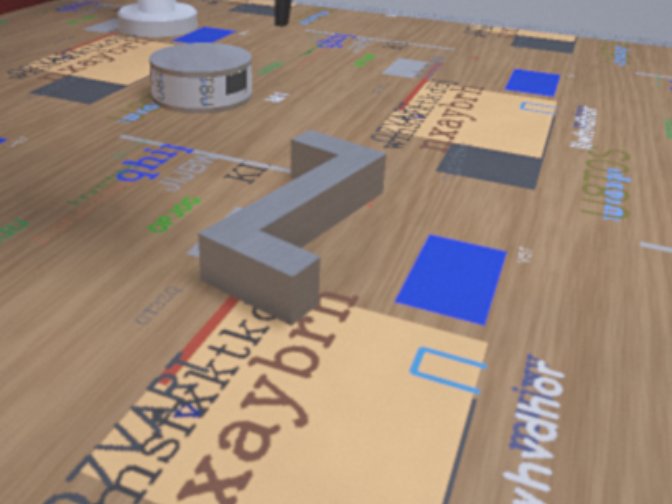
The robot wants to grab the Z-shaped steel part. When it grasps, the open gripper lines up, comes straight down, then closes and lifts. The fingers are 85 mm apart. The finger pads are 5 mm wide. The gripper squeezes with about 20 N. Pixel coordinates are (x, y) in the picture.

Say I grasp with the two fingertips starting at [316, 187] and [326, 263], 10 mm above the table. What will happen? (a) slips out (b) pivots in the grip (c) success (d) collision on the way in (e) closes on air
b
